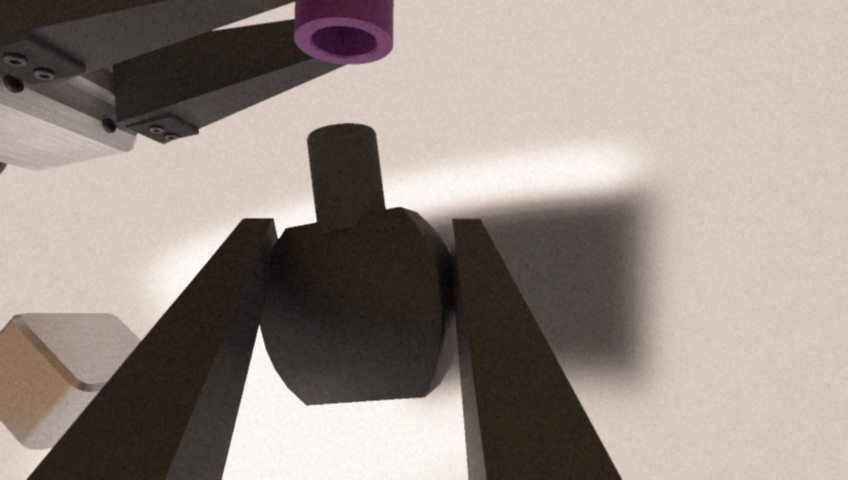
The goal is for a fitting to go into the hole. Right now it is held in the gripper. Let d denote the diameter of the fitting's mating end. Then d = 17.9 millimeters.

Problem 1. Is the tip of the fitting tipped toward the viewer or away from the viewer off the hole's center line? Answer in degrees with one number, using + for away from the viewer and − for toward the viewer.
1
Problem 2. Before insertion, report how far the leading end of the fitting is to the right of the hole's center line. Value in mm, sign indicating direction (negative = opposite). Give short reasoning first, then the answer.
Tip at (341, 134), hole at (344, 43)
Gap along the axis ≈ 29.4 mm
Pushed straight in, it lands at (342, 25)
Its miss has a component of 2.0 px to the left
Scale that way ≈ 3.71 px/mm
Offset = 2.0 / 3.71 = 0.5 mm
So: -0.5
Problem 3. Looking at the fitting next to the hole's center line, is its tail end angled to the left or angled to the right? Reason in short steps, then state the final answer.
Tip at (341, 134)
50 mm back along its center line: (365, 328)
If it were straight, that would be at (339, 329)
The difference has a component of 26.4 px to the right
At about 4.04 px/mm, that's 26.4 / 4.04 = 6.5 mm
Its tail end leans asin(6.5 / 50) = 7° that way, so its tip points to the left
So: right
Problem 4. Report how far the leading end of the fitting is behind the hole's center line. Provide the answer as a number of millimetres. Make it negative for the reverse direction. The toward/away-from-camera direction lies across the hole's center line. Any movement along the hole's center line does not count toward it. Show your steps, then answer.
Tip at (341, 134), hole at (344, 43)
Gap along the axis ≈ 29.4 mm
Pushed straight in, it lands at (342, 25)
Its miss has a component of 17.3 px toward the viewer
Scale that way ≈ 1.79 px/mm
Offset = 17.3 / 1.79 = 9.7 mm
So: -9.7
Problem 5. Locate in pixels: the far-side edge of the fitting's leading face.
(341, 144)
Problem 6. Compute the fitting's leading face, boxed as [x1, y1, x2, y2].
[308, 123, 374, 144]
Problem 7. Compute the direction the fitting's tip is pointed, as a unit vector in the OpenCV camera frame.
[-0.14, -0.99, 0.09]
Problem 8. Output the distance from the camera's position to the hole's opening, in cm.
15.5 cm
